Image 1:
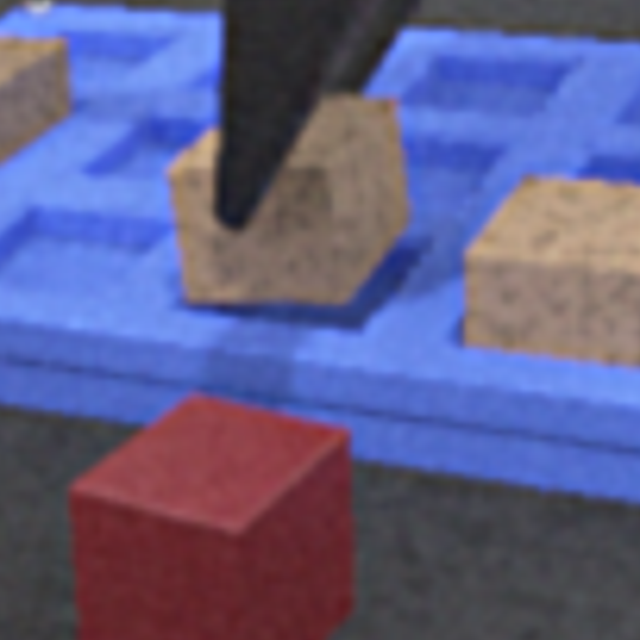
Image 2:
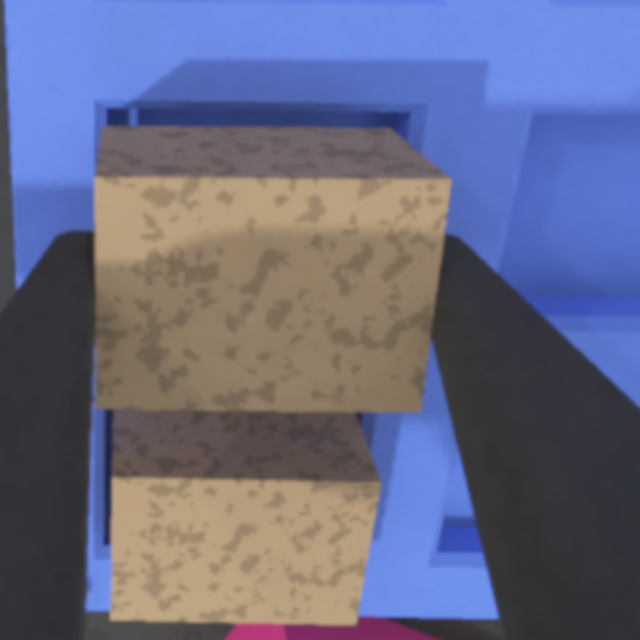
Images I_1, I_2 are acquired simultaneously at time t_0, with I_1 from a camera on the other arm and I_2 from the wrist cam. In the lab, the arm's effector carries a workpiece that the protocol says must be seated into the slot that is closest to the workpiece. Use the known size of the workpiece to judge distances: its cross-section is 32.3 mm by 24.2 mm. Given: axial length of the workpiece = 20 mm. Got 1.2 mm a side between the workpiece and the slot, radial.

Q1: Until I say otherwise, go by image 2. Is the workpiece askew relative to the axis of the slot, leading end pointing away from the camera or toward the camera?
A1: Away

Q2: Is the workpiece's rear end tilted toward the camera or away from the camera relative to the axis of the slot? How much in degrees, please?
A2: Toward, 6 degrees

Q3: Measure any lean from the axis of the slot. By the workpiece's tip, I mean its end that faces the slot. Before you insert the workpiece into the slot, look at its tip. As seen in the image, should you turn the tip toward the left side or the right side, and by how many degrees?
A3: The right side, 2 degrees

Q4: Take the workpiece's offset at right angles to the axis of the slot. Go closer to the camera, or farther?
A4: Farther.

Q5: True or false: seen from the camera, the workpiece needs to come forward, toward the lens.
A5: False

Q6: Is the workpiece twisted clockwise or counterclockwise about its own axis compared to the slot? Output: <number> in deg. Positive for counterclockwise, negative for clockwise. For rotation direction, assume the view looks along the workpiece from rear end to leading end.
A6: +1

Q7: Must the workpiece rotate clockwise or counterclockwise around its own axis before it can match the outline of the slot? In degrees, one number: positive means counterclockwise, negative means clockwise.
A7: -1
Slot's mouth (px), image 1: x=306, y=272
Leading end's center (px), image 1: x=301, y=260
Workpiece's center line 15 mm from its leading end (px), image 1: x=288, y=166
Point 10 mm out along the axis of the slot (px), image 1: x=305, y=210
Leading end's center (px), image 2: x=239, y=228
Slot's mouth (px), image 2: x=251, y=220
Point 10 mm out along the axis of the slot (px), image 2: x=262, y=259
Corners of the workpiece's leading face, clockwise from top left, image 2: x=101, y=125, x=389, y=127, x=368, y=323, x=101, y=320
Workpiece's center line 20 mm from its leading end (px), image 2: x=264, y=298
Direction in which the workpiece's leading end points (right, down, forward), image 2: [0.02, -0.33, 0.95]
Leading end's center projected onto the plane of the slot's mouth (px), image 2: x=237, y=218
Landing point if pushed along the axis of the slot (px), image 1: x=302, y=276

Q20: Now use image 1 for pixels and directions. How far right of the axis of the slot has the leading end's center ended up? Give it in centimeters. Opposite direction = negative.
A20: -0.1
